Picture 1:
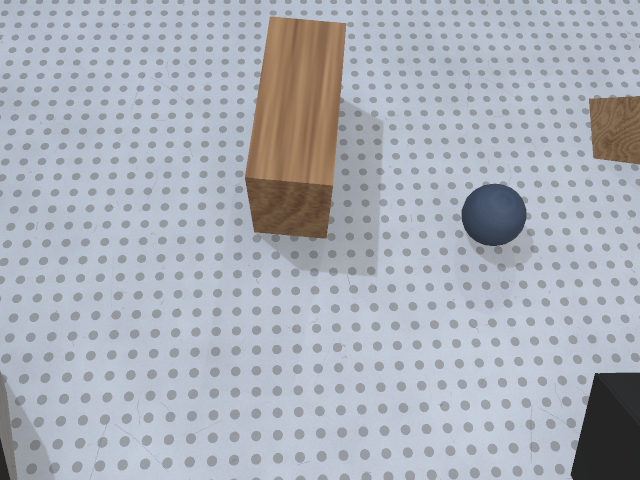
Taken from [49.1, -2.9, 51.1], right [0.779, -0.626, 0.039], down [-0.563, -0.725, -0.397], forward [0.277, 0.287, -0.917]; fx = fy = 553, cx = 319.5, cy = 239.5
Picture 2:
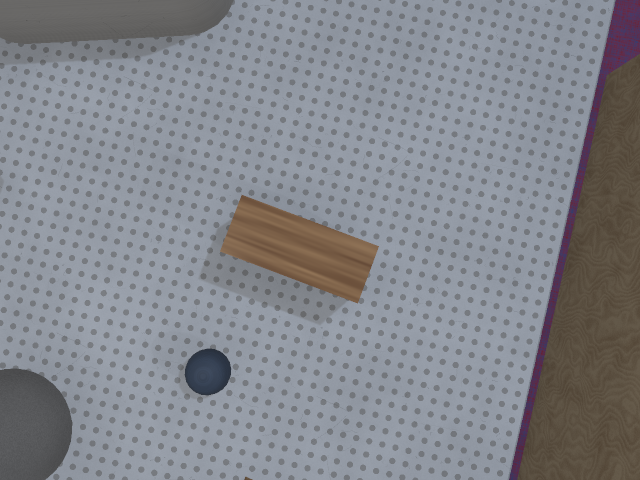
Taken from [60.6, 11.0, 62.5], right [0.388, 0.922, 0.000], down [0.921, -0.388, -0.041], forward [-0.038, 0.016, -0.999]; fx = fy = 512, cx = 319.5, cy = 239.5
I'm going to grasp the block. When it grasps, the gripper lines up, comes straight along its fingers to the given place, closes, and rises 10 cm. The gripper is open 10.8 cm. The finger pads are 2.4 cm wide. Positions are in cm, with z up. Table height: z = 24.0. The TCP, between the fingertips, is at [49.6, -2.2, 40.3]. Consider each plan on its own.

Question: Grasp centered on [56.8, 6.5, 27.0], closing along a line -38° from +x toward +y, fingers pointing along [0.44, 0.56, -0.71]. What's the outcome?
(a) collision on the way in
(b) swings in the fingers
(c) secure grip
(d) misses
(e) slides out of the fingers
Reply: c

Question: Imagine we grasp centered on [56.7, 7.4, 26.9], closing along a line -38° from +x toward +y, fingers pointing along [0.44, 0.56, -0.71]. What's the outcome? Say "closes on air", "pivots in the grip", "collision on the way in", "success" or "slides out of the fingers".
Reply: success

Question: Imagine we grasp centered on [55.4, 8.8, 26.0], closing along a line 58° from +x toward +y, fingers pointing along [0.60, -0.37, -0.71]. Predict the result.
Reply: It slips out as the fingers close.

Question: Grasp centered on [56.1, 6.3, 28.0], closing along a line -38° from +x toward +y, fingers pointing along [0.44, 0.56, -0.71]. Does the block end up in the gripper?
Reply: Yes

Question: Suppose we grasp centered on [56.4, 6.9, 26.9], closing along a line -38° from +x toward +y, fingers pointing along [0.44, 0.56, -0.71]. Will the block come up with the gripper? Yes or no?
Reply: Yes
